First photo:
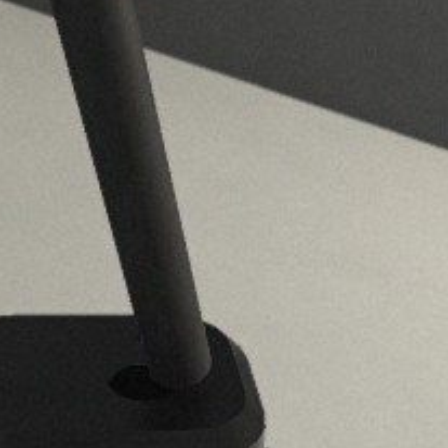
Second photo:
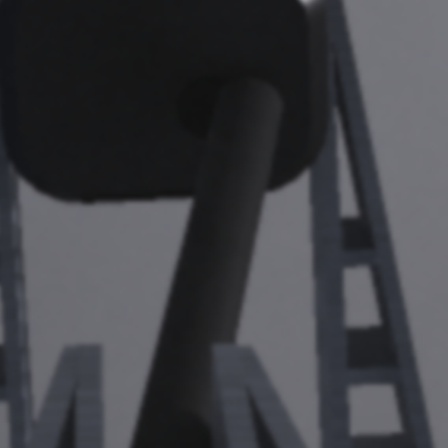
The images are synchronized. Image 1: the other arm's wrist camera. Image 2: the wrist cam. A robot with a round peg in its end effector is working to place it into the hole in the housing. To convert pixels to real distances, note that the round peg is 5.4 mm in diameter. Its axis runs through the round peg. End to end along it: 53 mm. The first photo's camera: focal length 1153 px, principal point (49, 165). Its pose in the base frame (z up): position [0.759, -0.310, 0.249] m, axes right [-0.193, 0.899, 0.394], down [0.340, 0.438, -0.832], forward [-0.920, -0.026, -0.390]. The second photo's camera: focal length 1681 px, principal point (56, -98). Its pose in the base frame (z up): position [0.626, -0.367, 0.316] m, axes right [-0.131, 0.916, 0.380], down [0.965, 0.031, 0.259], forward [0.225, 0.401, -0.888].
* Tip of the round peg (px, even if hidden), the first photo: (180, 367)
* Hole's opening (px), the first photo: (141, 382)
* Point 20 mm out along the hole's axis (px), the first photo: (148, 160)
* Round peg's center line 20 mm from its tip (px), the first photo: (136, 187)
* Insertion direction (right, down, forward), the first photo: [0.00, 0.94, 0.35]
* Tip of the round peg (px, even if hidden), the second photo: (250, 101)
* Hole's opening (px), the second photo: (210, 107)
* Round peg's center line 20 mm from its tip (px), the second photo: (214, 261)
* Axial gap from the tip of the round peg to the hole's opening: 1.0 mm
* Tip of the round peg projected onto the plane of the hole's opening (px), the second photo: (249, 97)
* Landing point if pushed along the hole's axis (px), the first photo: (180, 377)
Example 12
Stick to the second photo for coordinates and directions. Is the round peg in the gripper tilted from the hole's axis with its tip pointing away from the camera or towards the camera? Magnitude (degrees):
14.2° towards
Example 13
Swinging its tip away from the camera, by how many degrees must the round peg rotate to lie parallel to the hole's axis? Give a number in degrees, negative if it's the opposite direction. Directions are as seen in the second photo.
+14.2
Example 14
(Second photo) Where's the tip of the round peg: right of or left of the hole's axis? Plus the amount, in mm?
3.4 mm right
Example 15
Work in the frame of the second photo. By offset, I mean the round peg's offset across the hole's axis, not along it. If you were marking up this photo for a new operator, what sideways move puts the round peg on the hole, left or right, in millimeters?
Left, 3.4 mm
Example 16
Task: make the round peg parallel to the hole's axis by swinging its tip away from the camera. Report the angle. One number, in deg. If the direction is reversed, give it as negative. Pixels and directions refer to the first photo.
-18.2
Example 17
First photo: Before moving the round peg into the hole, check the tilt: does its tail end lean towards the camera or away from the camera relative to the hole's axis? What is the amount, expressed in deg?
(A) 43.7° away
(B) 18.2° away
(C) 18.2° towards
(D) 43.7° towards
C
